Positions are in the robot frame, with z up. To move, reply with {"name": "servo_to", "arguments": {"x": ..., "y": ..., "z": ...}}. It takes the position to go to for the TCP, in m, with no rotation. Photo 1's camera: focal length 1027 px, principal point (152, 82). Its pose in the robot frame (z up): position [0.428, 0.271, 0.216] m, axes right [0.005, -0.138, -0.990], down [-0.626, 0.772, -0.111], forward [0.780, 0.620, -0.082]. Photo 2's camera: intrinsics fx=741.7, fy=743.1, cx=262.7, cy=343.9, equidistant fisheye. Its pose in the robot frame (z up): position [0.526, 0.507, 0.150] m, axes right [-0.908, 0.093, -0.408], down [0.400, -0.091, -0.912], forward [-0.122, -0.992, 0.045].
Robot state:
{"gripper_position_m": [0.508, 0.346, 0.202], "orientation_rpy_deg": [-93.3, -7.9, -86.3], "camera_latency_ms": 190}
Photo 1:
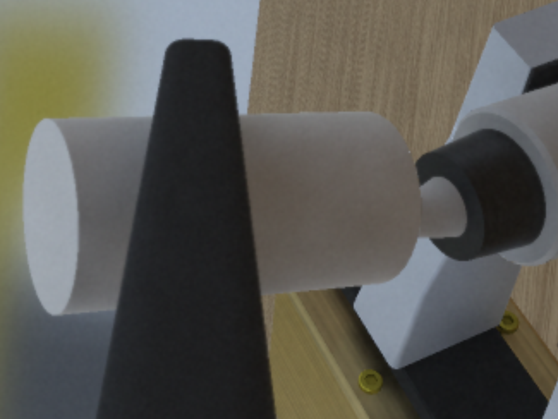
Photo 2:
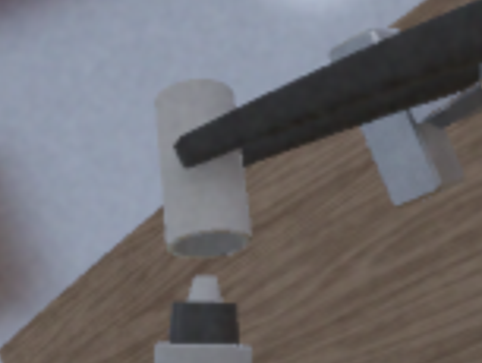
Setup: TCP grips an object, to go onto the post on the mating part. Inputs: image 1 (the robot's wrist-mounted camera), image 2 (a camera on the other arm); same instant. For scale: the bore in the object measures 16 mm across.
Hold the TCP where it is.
{"name": "servo_to", "arguments": {"x": 0.508, "y": 0.346, "z": 0.202}}
